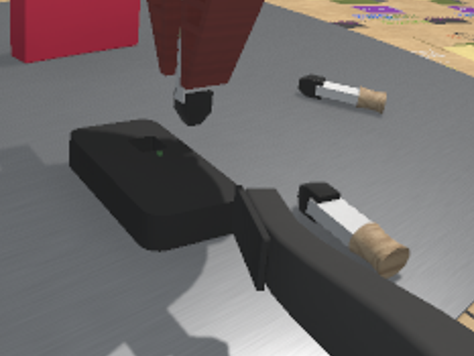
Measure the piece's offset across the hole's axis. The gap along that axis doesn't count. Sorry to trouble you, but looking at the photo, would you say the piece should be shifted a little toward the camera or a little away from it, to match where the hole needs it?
toward
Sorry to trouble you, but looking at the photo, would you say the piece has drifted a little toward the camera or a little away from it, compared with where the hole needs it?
away
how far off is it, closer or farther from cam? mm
farther, 4 mm
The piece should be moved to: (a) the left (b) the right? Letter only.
a
